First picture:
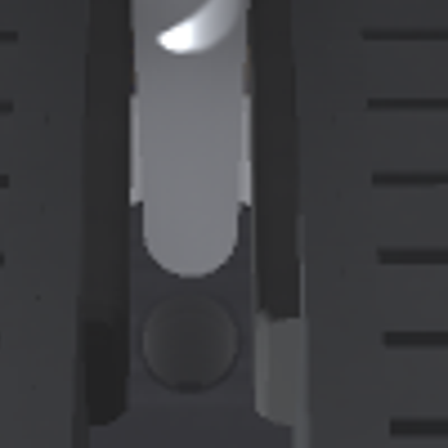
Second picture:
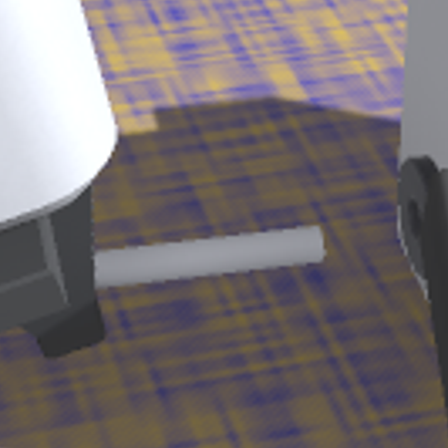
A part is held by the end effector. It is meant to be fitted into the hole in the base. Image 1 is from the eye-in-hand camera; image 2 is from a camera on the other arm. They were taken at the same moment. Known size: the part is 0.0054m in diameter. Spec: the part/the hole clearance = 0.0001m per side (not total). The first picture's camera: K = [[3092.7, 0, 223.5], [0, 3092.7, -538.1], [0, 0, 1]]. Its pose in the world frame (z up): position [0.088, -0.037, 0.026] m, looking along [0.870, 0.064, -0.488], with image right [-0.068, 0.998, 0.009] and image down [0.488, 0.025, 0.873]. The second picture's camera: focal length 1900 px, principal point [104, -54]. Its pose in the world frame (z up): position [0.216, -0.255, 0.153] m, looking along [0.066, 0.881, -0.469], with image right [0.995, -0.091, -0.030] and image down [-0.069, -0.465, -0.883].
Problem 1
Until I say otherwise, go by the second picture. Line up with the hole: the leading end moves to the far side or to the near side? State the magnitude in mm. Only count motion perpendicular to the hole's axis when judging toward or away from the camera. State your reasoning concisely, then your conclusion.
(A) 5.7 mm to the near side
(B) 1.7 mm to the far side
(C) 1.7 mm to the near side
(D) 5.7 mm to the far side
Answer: The second picture: leading end at [319, 243], hole at [414, 218]
The first picture: leading end at [190, 229], hole at [189, 339]
Let g be the gap along the axis, d the offset away from the second picture's camera, and s the offset downward in the second picture
s ≈ 2.1 mm
In the second picture it looks 14.5 mm out along the axis: 0.97 g + 0.26 d = 14.5
In the first picture it looks 0.1 mm across the axis (right is positive): 0.79 d - 0.61 s = 0.1
Solving: g = 14.5 mm, d = 1.7 mm
Answer: C

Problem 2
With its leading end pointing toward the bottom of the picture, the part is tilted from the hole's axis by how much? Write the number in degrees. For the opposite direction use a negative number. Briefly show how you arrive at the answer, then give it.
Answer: Leading end at [319, 243]
30 mm back along its center line: [123, 266]
If it were straight, that would be at [123, 266]
The difference has a component of 0.0 px toward the top of the picture
At about 6.8 px/mm, that's 0.0 / 6.8 = 0.0 mm
Its back end leans asin(0.0 / 30) = 0° that way
Answer: 0
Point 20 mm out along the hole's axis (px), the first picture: [189, 252]
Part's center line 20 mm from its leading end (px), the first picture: [190, 123]
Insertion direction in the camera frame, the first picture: [-0.01, 0.49, 0.87]
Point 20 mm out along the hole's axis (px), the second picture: [285, 233]
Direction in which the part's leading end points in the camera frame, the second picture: [0.99, -0.10, 0.12]
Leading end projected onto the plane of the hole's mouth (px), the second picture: [413, 232]
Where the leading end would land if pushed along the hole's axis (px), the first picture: [191, 293]
